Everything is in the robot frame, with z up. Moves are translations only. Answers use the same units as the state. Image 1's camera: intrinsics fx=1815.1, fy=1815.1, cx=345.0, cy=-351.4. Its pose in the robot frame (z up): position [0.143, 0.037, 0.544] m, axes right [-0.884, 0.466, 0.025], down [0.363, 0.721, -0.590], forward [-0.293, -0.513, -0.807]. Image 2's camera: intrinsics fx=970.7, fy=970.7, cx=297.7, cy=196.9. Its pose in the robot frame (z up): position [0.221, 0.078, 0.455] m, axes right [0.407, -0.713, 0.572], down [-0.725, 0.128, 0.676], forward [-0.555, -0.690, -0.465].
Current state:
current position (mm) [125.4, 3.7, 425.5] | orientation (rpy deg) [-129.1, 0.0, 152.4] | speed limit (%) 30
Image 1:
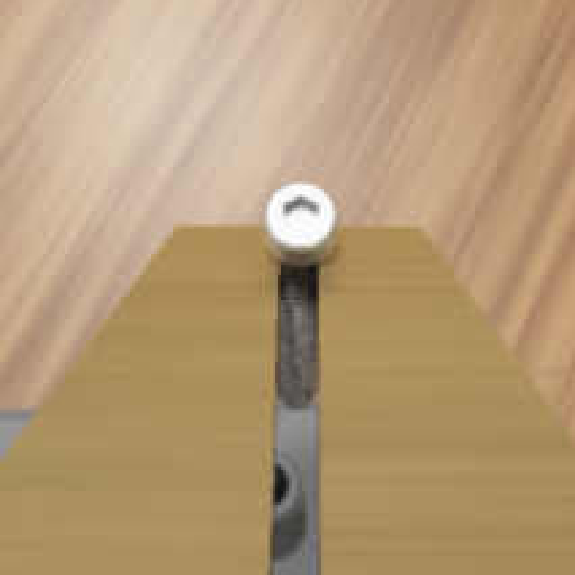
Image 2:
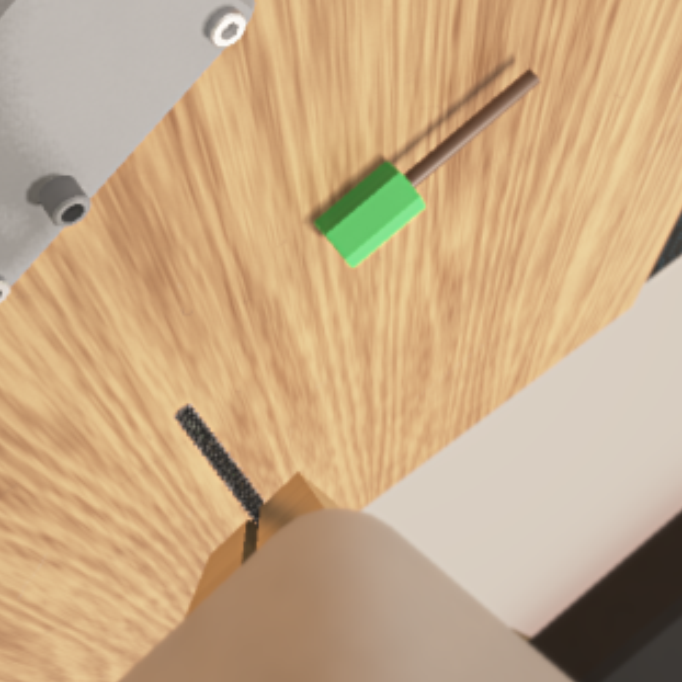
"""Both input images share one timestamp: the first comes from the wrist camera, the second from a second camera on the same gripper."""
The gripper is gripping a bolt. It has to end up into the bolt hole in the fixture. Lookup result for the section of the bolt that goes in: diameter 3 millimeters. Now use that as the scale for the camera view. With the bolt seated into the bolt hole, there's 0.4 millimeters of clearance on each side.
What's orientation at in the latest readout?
[-129.1, 0.0, 152.4]
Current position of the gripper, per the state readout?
[125.4, 3.7, 425.5]
